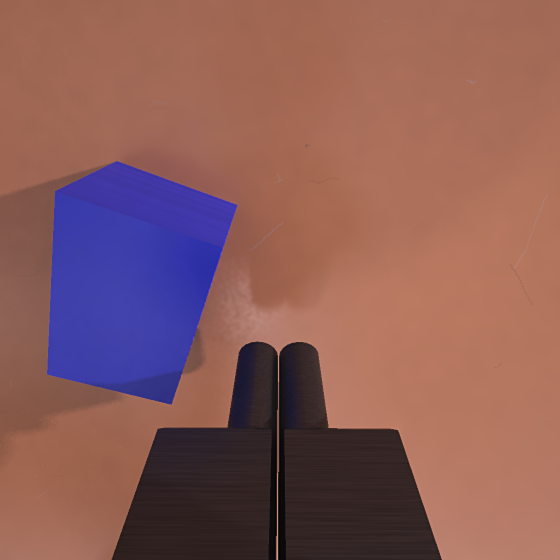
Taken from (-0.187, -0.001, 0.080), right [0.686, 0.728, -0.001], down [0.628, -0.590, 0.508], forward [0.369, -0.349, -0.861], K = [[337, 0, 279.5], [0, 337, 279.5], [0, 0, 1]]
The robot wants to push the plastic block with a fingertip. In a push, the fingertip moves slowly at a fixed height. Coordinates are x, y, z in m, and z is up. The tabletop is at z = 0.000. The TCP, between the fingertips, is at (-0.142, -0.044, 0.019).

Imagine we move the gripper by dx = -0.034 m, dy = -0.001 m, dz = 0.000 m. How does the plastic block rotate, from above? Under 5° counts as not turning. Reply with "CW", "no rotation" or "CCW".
CCW
